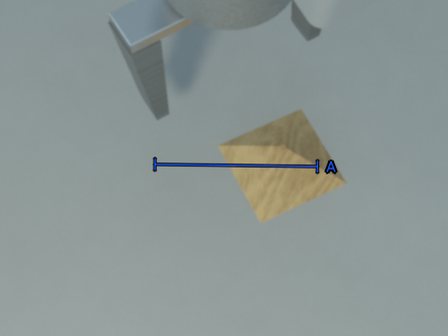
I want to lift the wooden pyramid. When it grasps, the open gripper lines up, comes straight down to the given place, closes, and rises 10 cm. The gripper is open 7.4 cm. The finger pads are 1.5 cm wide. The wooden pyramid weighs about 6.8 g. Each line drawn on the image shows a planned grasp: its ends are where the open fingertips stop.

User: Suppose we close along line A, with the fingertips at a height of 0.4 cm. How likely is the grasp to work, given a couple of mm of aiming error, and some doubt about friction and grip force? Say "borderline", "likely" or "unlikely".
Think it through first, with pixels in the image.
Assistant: Open fingertips: [154, 164] and [317, 166]
Way in: a finger hits the wooden pyramid at [318, 167].
Answer: unlikely
